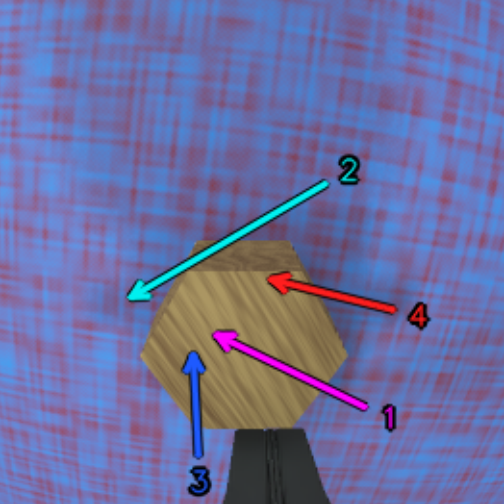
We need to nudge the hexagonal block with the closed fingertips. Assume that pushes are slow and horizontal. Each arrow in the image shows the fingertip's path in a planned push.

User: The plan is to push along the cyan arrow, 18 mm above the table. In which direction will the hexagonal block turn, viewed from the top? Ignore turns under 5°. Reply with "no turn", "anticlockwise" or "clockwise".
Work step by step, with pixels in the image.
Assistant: The push goes from [325, 183] to [131, 297].
In the image, it goes mostly left.
The center of mass is at [243, 333]. Projected to the push's height, it's at [244, 344].
The push's line passes above the center of mass.
Pushing left, above the center of mass, turns it counterclockwise.
Answer: anticlockwise
